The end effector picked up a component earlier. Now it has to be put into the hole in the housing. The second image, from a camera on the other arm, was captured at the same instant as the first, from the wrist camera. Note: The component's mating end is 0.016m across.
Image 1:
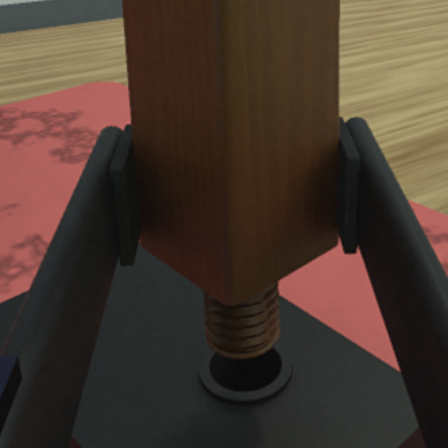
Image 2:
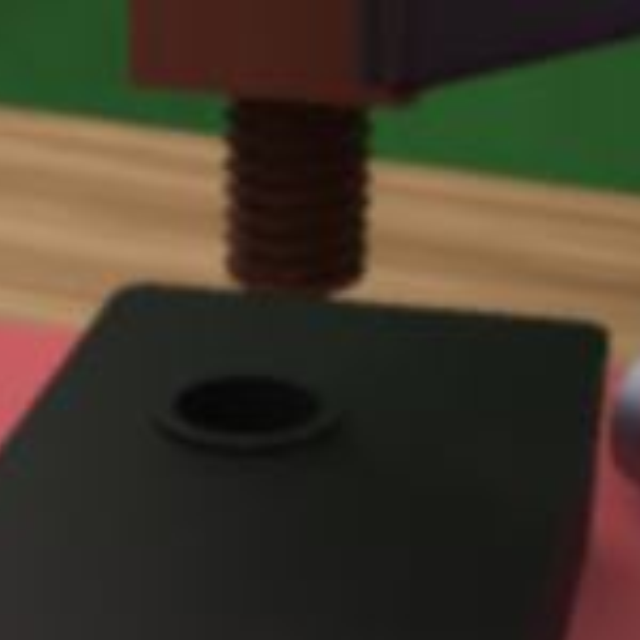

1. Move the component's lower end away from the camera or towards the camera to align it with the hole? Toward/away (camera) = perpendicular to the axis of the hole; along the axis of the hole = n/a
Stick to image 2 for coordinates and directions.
Towards
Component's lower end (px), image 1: [242, 334]
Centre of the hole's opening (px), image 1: [245, 364]
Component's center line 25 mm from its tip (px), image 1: [239, 232]
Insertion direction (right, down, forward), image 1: [0.00, 0.93, 0.36]
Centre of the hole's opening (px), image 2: [247, 404]
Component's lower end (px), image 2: [295, 273]
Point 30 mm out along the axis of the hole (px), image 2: [247, 126]
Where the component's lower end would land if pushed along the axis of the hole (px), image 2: [294, 392]
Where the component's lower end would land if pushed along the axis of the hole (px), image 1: [243, 384]
